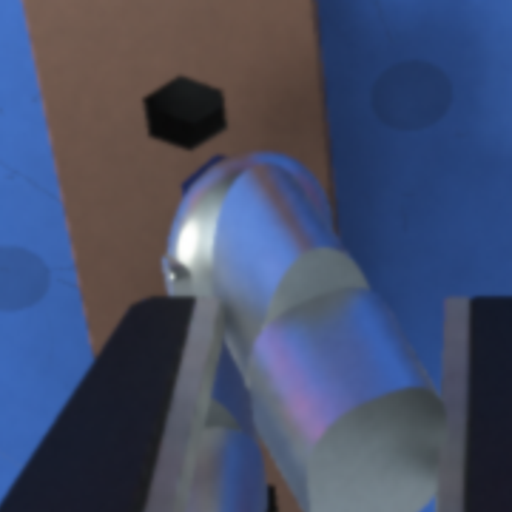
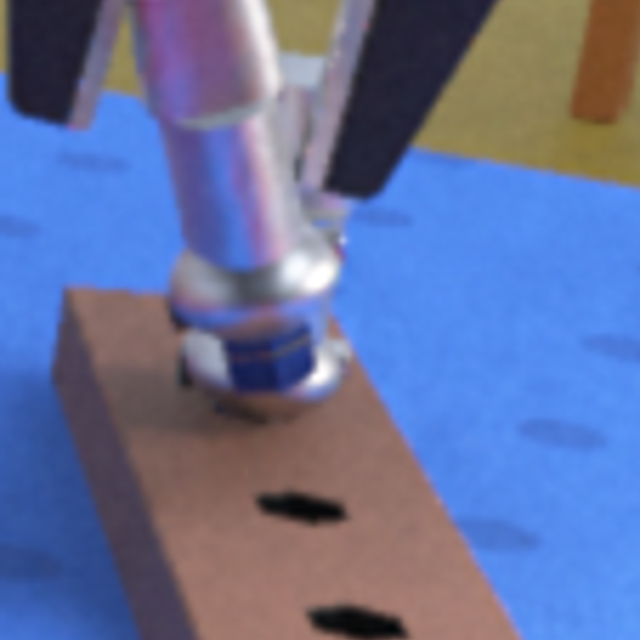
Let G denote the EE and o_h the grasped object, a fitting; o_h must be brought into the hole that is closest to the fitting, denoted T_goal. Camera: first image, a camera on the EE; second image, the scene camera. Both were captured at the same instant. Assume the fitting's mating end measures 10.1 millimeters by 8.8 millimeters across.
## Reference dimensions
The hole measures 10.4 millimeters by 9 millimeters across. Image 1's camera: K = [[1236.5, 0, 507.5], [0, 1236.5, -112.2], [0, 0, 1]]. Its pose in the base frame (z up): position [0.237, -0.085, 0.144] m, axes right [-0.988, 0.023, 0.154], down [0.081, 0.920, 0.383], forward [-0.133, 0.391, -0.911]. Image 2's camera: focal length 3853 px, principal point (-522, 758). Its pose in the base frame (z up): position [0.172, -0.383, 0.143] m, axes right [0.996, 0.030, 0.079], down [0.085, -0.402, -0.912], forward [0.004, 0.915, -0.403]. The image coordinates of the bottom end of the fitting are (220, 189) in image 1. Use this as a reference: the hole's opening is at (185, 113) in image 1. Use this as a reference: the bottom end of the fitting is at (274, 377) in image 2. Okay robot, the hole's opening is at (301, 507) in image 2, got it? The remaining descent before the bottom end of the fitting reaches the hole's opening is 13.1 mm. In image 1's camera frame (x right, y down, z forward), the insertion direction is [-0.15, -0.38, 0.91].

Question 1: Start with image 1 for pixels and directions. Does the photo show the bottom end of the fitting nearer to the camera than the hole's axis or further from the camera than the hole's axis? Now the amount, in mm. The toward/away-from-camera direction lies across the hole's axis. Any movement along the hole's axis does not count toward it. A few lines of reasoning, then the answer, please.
Image 1: tip at (220, 189), hole at (185, 113)
Image 2: tip at (274, 377), hole at (301, 507)
Let g be the gap along the axis, d the offset away from image 1's camera, and s the offset to the right in image 1
s ≈ 5.0 mm
In image 1 it looks 7.9 mm out along the axis: 0.54 g + 0.84 d - 0.02 s = 7.9
In image 2 it looks 12.8 mm out along the axis: 0.95 g + 0.32 d = 12.8
Solving: g = 13.1 mm, d = 1.1 mm
So: 1.1 mm further

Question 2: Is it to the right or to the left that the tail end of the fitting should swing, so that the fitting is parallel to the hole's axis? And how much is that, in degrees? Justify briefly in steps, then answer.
Tip at (220, 189)
30 mm back along its center line: (318, 359)
If it were straight, that would be at (201, 390)
The difference has a component of 113.0 px to the right
At about 11.06 px/mm, that's 113.0 / 11.06 = 10.2 mm
Its tail end leans asin(10.2 / 30) = 20° that way, so its tip points to the left
So: 20° left

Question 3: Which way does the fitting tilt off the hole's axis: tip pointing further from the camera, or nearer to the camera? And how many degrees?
5° further

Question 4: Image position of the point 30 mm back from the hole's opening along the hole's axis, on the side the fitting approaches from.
(160, 280)

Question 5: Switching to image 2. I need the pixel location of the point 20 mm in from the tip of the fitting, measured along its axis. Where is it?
(235, 196)

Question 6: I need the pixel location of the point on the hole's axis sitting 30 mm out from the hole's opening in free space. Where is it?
(350, 229)

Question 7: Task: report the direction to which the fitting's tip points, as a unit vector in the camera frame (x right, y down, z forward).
[0.27, 0.88, 0.38]

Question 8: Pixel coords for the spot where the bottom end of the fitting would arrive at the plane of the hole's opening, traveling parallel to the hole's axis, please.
(253, 497)

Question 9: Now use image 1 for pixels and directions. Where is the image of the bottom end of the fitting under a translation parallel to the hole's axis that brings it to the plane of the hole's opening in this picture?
(227, 124)
